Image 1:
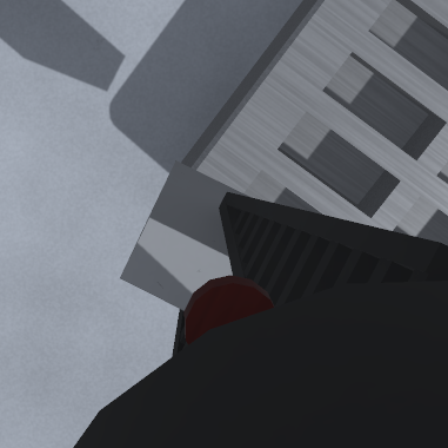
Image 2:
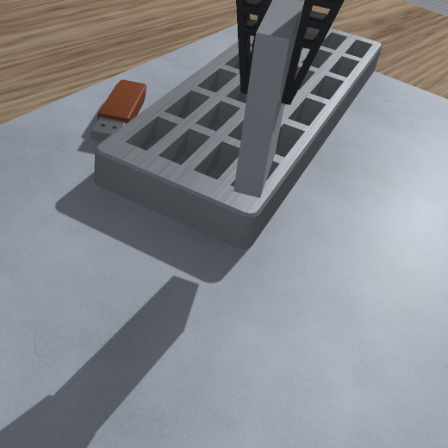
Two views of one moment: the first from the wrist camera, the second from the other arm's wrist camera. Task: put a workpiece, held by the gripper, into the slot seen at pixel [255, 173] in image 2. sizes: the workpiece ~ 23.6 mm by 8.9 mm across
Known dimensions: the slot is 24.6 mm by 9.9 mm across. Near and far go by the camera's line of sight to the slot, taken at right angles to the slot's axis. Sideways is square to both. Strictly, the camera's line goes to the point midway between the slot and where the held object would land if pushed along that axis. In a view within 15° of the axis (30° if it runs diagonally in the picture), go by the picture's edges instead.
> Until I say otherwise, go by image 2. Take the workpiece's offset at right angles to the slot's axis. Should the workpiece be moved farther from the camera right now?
Yes
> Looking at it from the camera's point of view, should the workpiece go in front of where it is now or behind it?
behind
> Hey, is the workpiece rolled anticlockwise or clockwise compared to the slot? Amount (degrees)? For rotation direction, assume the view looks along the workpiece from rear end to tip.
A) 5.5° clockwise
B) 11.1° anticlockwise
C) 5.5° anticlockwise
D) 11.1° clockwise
B
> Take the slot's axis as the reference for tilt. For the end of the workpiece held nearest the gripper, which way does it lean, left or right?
left
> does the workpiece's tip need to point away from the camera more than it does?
no
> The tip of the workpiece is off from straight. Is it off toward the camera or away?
away
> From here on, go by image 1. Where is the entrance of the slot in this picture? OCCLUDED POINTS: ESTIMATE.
(294, 222)
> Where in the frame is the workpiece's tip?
(220, 207)
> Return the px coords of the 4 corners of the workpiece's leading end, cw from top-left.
(175, 160), (286, 214), (266, 255), (156, 201)
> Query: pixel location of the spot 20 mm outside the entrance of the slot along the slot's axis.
(313, 251)
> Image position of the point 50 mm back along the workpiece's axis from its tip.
(218, 274)
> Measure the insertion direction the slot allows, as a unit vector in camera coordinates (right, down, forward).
[0.01, -0.12, 0.99]
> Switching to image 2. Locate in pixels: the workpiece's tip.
(255, 172)
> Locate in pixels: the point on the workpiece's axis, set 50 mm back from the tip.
(277, 40)
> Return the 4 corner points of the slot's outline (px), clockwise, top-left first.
(256, 154), (279, 163), (255, 195), (230, 185)
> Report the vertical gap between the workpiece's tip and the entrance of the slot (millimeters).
13.0 mm
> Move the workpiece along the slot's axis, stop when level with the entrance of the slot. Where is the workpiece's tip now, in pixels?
(248, 202)
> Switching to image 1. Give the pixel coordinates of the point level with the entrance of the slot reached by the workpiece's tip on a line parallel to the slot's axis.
(215, 191)
